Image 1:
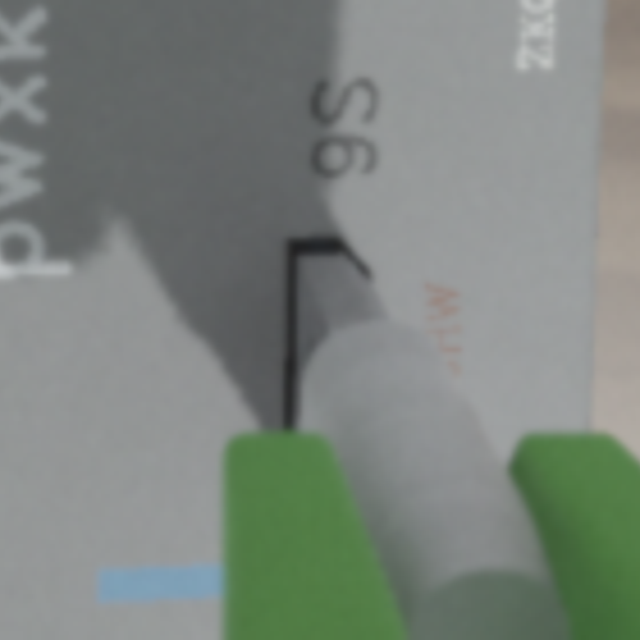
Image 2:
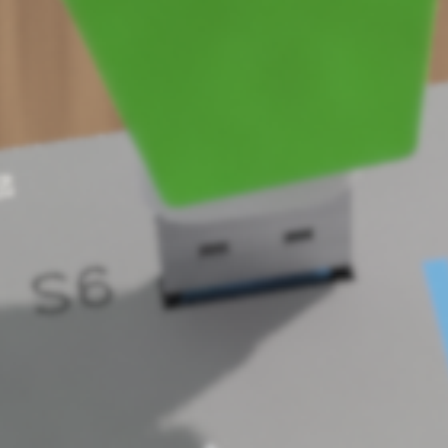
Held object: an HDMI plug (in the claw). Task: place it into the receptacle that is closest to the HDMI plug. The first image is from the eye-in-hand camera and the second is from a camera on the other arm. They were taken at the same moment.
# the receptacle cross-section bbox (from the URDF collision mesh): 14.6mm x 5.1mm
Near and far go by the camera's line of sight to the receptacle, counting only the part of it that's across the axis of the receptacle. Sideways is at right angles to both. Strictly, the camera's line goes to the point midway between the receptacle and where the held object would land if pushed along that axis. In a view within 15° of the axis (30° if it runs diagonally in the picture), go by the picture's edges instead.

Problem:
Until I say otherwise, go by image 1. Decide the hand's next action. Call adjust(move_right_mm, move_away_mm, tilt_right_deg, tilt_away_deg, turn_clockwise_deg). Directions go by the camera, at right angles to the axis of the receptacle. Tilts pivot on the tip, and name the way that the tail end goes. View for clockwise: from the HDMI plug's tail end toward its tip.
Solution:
adjust(0.0, 0.0, 0, 0, 0)
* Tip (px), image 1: (334, 370)
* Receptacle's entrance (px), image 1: (327, 356)
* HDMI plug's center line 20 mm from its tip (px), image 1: (429, 594)
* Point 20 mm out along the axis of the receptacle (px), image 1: (420, 574)
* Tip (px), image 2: (253, 256)
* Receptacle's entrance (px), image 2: (254, 269)
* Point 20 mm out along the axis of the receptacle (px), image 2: (243, 77)
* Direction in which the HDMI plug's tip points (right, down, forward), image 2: [0.02, 0.48, 0.88]
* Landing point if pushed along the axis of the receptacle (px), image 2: (254, 269)
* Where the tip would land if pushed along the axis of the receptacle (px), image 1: (328, 356)
